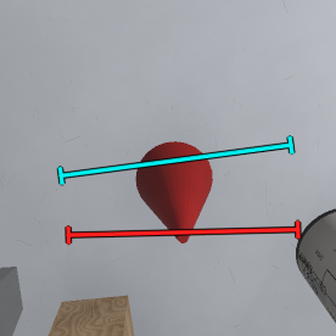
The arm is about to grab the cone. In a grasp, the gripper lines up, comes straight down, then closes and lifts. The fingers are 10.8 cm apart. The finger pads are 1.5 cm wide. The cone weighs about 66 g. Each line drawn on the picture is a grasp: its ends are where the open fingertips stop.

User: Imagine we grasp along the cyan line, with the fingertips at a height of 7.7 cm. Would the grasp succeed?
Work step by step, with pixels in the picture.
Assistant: Open fingertips: (61, 175) and (290, 144)
Way in: clear.
Between the pads: nothing. They close 1.8 cm to the side of it.
Answer: No
